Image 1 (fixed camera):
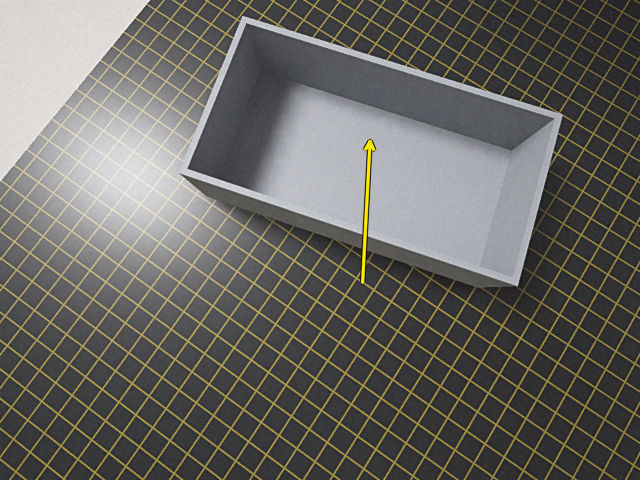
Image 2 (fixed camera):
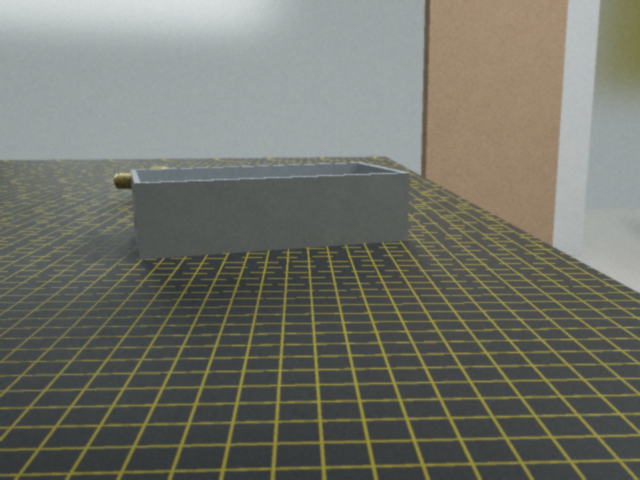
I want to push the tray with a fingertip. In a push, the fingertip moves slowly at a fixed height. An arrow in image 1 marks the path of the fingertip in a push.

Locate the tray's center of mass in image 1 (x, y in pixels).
[365, 163]
